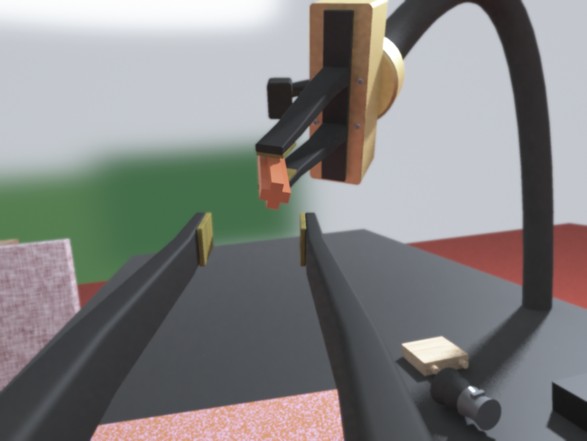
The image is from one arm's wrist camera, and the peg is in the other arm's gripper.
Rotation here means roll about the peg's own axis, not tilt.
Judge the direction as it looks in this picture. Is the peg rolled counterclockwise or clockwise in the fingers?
Clockwise

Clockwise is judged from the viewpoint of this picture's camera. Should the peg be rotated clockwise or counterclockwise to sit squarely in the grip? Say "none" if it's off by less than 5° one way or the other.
Counterclockwise
